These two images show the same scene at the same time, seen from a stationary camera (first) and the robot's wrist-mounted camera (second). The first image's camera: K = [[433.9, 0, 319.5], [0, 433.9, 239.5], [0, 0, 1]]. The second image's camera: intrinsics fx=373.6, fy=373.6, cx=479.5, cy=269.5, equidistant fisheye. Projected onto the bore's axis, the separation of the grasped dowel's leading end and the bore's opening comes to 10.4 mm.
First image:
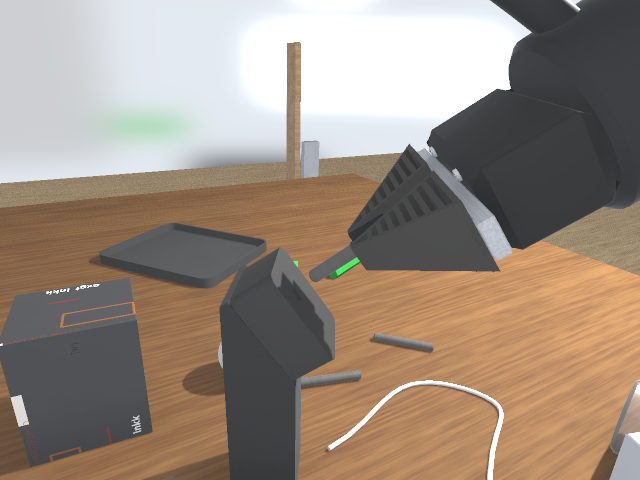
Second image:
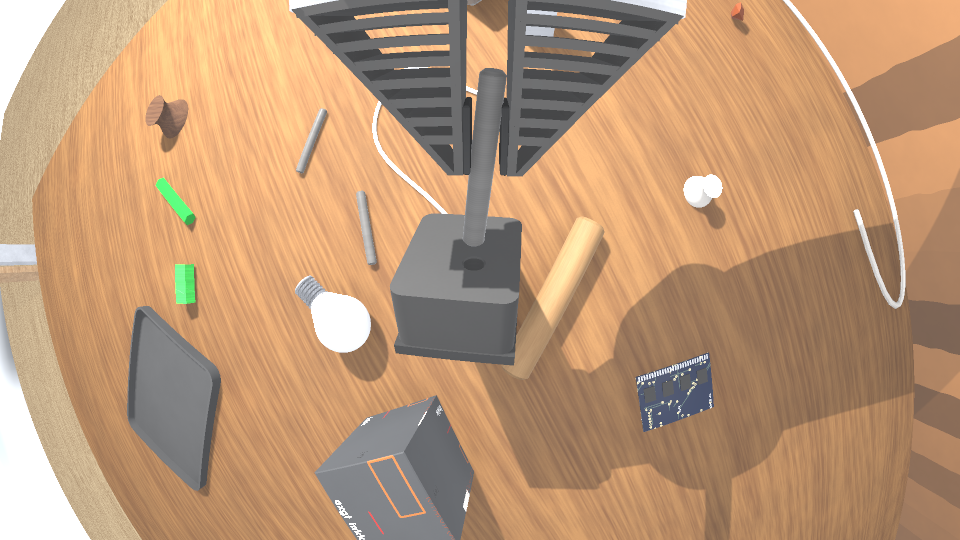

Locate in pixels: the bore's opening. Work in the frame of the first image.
(297, 294)
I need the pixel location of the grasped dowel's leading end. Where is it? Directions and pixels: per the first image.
(311, 277)
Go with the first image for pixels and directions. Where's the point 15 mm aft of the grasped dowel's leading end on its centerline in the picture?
(338, 260)
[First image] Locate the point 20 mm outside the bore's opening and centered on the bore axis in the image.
(334, 273)
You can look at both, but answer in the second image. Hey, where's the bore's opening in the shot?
(473, 263)
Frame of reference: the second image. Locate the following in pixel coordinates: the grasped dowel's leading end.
(473, 241)
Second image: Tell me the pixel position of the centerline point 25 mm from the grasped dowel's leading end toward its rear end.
(481, 166)
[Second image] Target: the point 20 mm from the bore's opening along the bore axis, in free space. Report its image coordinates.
(473, 207)
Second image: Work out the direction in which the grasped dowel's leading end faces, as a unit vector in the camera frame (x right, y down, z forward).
[-0.10, 0.74, 0.66]
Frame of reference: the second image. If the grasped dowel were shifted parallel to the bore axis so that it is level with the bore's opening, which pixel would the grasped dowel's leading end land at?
(473, 270)
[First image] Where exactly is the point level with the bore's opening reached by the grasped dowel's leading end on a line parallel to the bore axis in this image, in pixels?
(293, 288)
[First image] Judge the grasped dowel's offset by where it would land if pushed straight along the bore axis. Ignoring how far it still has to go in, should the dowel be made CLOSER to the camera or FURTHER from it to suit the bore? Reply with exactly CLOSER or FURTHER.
FURTHER
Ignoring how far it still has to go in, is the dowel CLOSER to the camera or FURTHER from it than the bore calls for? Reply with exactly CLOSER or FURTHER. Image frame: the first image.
CLOSER
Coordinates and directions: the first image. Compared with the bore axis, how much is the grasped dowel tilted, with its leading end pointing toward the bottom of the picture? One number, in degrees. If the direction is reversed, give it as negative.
2
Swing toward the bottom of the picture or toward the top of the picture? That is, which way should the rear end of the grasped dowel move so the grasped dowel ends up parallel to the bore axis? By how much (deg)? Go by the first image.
2° down
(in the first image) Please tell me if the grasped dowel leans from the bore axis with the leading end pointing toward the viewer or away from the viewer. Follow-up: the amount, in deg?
7° away
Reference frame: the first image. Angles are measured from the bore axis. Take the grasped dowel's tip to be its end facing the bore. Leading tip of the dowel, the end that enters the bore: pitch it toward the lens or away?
Toward the lens
